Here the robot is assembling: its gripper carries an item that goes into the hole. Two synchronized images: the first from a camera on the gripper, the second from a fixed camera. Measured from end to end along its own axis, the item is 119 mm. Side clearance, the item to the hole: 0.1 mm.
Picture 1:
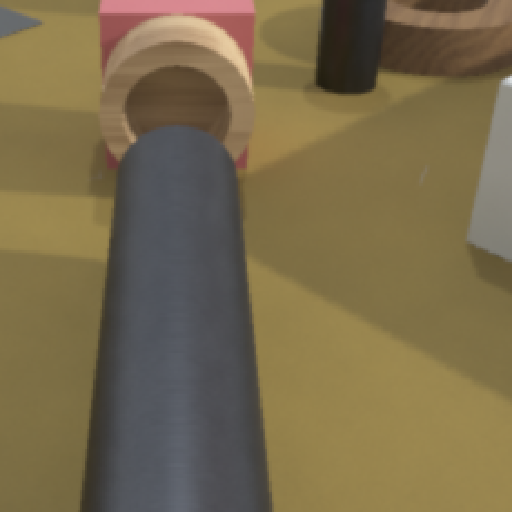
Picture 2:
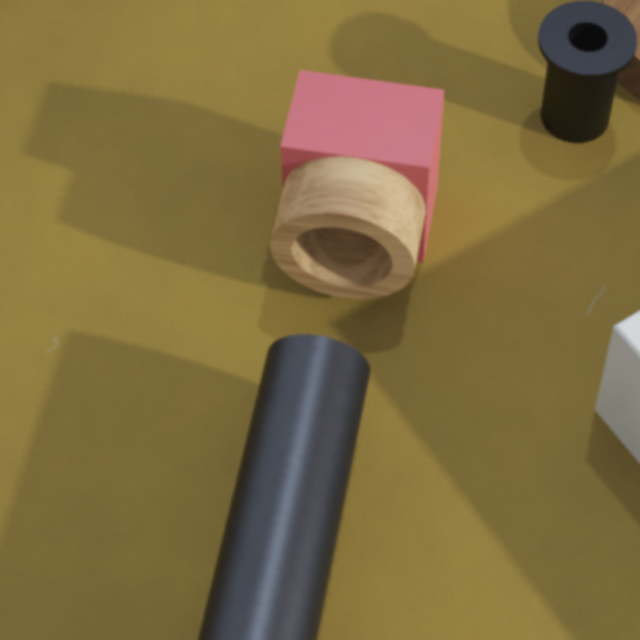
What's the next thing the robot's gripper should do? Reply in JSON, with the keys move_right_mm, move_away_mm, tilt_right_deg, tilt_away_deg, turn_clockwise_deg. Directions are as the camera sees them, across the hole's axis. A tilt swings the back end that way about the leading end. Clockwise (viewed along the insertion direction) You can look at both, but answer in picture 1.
{"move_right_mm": 0.0, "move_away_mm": 0.1, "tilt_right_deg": 0, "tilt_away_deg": 0, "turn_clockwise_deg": 0}
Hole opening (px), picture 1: (177, 117)
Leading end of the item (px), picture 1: (177, 181)
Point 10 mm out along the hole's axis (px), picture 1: (177, 137)
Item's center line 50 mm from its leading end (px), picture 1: (176, 341)
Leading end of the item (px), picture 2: (318, 363)
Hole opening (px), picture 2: (342, 257)
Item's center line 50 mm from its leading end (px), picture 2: (273, 567)
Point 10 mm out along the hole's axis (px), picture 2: (334, 292)
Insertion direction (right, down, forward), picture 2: [0.18, -0.79, 0.58]
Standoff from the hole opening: 29 mm
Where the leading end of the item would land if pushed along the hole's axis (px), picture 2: (341, 256)
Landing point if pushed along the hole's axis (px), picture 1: (176, 116)
